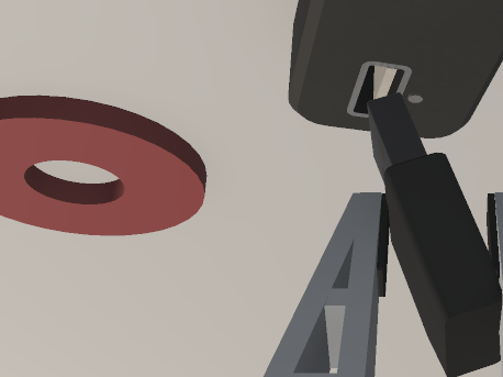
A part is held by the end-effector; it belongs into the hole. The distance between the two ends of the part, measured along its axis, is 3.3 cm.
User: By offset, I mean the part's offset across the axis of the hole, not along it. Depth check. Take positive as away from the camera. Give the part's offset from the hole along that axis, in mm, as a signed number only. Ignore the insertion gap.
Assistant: -5.1
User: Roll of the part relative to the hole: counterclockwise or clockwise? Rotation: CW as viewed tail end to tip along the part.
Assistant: Counterclockwise
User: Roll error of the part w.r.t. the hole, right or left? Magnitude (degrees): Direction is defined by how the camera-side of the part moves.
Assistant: 14 degrees left
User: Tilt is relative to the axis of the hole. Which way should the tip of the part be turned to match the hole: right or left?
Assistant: Right
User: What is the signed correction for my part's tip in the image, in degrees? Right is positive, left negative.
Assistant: 19°
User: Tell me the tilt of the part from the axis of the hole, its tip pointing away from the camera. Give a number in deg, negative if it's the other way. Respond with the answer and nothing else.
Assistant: +9
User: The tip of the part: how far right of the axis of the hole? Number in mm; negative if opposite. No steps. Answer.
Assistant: +1.2
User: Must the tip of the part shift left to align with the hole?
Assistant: Yes
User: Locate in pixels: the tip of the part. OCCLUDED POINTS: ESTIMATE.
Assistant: [386, 124]
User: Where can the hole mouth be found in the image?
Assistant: [378, 91]
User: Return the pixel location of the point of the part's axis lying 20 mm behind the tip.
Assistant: [437, 249]
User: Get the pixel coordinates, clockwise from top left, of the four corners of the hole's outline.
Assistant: [369, 64], [405, 69], [386, 116], [352, 112]
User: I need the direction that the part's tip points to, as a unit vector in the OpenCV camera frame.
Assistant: [-0.33, -0.80, 0.51]
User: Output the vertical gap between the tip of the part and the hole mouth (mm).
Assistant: 8.2
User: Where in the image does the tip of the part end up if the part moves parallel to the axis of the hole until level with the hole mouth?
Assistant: [387, 71]
